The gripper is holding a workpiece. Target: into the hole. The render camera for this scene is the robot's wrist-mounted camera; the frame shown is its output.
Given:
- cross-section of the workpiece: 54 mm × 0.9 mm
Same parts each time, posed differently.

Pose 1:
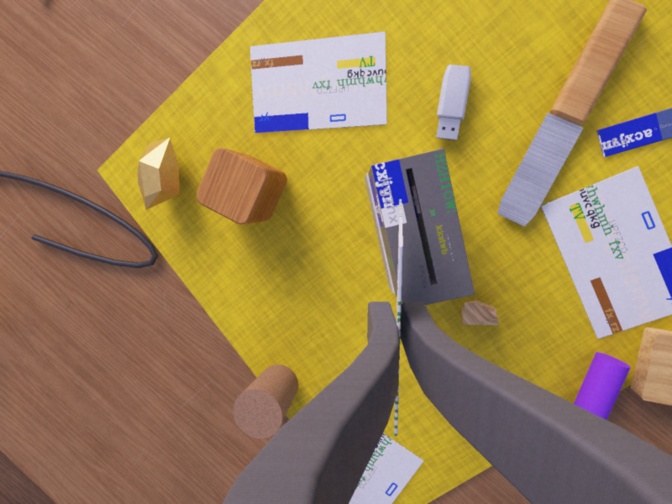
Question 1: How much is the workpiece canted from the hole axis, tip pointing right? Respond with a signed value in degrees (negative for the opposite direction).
7

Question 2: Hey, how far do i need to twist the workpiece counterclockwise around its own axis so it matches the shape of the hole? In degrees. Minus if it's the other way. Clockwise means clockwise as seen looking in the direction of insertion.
13

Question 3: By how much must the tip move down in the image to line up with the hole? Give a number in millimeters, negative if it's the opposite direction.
-14

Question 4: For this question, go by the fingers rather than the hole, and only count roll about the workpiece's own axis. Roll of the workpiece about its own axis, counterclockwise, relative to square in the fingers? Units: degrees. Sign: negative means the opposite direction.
1

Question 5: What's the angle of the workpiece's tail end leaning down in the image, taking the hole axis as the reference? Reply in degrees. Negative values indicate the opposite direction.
10

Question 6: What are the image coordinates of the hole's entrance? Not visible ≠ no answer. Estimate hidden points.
[421, 227]

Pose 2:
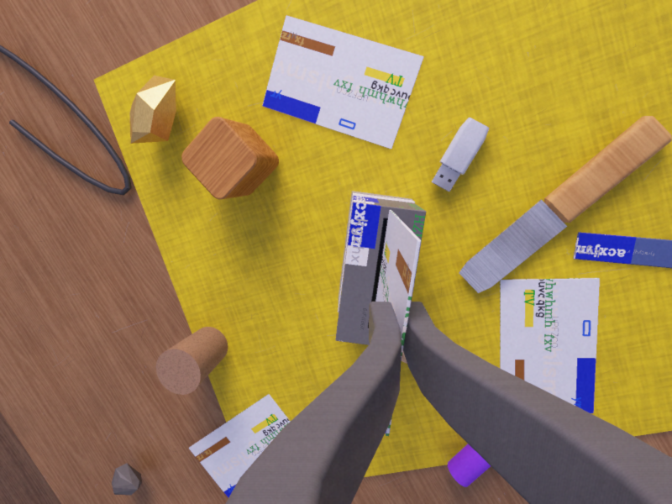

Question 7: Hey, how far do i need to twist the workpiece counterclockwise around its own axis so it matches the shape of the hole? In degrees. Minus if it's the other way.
0

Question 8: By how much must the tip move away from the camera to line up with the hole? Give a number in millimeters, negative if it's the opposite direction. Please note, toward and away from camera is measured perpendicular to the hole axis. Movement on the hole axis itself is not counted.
5

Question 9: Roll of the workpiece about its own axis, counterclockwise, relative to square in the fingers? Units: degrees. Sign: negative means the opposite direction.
-7

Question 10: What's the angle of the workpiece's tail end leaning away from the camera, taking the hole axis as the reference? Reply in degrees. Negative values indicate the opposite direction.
-2

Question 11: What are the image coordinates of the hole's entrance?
[378, 275]
